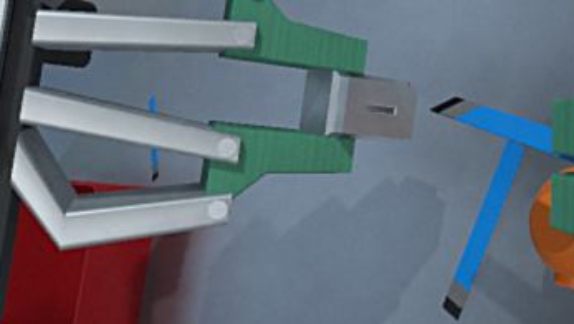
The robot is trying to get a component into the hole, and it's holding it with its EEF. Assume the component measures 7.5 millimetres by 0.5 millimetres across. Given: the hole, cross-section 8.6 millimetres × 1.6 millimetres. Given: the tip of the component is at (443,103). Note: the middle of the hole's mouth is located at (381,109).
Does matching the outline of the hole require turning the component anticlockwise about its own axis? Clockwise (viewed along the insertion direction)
No

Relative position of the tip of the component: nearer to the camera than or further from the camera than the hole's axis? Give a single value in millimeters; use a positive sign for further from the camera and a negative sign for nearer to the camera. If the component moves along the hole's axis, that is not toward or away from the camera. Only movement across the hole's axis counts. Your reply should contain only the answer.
0.3

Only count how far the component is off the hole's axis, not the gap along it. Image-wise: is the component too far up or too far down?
Too far up

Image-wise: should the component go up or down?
Down

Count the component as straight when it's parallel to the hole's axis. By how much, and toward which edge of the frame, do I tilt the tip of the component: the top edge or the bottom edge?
8.0° toward the bottom edge

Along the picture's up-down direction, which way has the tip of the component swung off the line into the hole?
Upward
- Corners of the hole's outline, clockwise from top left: (367,104), (395,107), (394,114), (367,110)
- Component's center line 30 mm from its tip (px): (530,133)
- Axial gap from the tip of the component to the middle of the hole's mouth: 26.6 mm
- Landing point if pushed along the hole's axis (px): (383,97)
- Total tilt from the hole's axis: 8.0°
